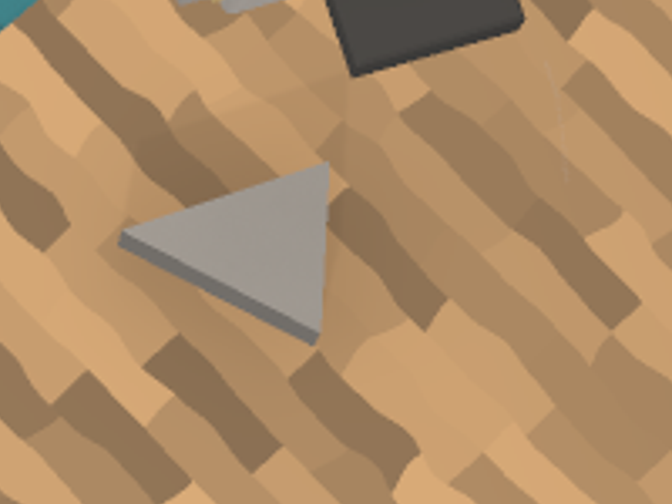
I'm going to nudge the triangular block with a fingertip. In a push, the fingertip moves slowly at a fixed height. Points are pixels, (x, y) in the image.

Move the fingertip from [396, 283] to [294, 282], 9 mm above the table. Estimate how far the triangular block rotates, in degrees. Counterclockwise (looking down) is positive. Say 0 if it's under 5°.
-17
